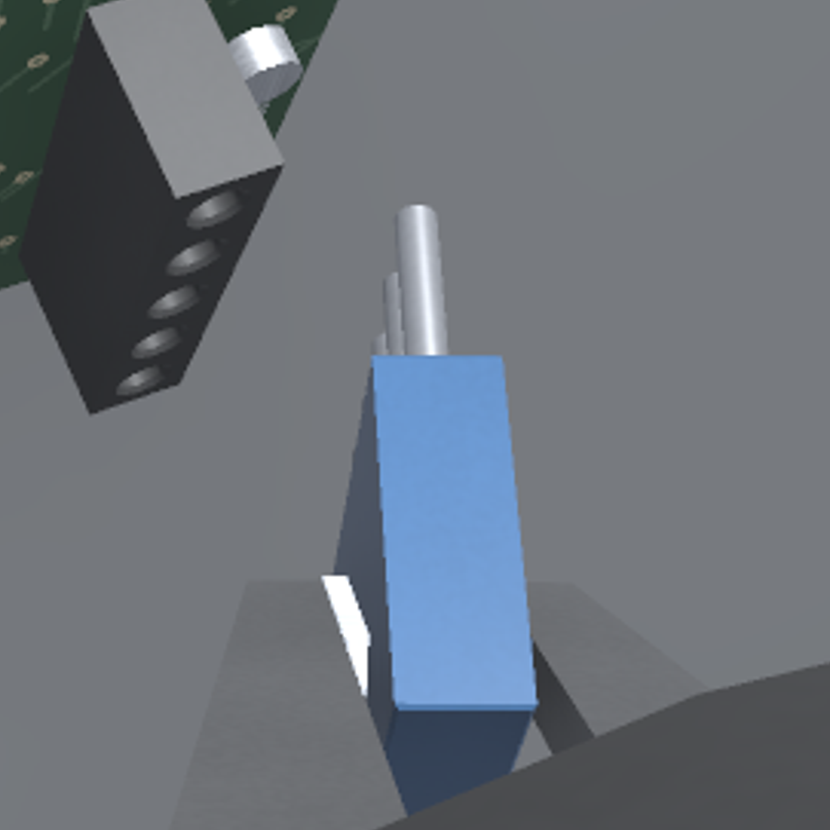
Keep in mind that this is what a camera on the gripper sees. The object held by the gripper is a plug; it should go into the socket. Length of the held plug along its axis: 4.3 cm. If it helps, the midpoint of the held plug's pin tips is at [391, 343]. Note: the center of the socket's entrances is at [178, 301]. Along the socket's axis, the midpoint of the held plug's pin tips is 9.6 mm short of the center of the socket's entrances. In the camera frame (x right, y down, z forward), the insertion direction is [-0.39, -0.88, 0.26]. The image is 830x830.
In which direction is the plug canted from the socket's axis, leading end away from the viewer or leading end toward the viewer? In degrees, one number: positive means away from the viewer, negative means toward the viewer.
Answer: 20.8

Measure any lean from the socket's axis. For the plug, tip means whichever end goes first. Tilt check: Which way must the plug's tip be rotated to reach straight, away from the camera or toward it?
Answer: The tip must be rotated 20.8° toward the camera.

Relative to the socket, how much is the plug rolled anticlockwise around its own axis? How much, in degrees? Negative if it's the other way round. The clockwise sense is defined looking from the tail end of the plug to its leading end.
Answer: 6.5

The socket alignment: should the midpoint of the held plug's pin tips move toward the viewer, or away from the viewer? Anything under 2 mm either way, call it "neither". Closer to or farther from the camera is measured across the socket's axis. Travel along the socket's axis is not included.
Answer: toward

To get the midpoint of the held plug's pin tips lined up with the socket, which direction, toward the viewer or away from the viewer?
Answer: toward

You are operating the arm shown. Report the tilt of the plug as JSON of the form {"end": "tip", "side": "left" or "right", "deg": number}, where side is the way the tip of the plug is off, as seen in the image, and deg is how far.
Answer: {"end": "tip", "side": "right", "deg": 18.6}

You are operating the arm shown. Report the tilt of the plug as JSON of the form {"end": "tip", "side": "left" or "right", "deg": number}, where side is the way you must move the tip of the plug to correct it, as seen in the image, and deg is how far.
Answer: {"end": "tip", "side": "left", "deg": 18.6}

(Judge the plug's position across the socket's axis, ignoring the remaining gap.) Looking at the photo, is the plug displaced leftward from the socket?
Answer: No

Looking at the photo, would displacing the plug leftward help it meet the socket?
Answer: Yes

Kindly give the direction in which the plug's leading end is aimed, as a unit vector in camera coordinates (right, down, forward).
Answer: [0.01, -0.86, 0.52]

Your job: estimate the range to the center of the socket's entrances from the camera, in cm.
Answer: 18.7 cm

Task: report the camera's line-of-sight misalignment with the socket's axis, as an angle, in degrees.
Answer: 71.1

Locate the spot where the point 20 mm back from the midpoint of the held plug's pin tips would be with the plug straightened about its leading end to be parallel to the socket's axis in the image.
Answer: [500, 565]

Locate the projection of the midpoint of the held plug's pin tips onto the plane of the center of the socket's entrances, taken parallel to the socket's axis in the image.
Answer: [341, 241]
